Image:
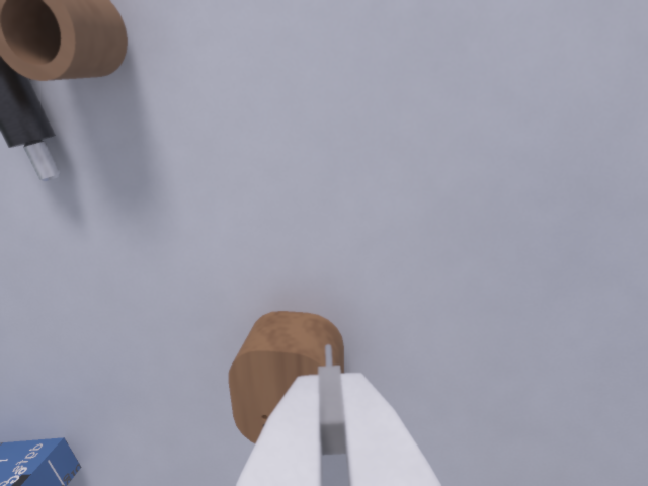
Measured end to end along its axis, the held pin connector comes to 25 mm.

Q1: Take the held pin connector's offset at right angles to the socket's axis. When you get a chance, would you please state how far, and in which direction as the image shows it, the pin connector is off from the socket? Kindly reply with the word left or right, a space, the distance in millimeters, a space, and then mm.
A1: right 9.9 mm

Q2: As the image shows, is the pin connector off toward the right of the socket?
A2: Yes

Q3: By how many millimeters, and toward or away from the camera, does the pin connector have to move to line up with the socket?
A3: 39.4 mm away from the camera.

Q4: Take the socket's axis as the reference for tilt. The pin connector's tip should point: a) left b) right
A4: b

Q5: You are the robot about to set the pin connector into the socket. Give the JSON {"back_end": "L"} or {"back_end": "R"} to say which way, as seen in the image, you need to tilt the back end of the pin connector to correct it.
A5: {"back_end": "L"}

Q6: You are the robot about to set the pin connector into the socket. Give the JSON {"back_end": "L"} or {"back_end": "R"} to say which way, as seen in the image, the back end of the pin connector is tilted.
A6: {"back_end": "R"}
